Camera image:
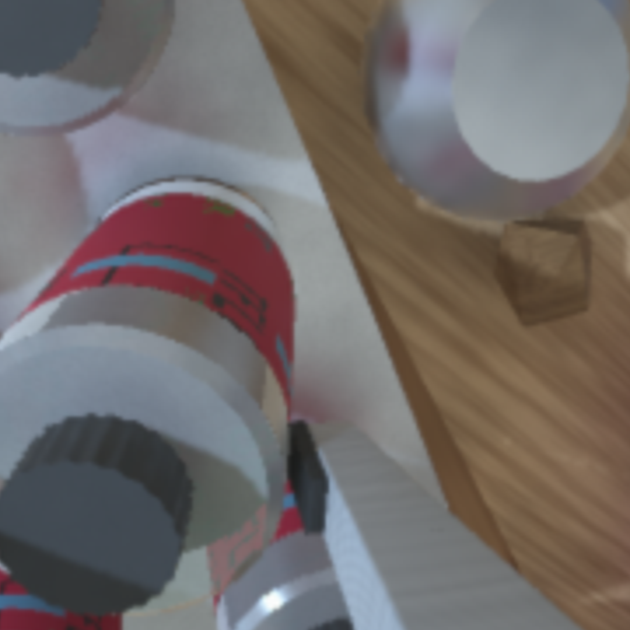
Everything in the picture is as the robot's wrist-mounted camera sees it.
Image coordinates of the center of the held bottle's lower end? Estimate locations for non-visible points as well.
(188,281)
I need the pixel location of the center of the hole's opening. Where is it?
(184,276)
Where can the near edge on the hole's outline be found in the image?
(164,178)
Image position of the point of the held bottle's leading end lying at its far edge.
(205,368)
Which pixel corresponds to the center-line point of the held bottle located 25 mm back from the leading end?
(170,326)
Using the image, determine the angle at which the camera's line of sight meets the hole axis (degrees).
19.3
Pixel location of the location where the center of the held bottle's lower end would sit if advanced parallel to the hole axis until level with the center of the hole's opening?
(184,265)
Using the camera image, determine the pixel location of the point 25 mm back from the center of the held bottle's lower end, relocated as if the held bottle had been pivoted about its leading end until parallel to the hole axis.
(197,327)
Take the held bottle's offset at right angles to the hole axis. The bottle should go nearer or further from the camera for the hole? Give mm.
Further, 2 mm.
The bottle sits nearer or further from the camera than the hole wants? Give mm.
Nearer, 2 mm.
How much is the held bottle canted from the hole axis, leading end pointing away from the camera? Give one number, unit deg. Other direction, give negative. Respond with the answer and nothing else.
2.8
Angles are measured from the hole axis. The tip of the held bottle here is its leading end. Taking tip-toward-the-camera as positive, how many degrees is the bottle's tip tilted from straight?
-2.8 degrees
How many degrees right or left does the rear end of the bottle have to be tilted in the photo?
10.5° right.
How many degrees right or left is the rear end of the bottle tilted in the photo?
10.5° left.
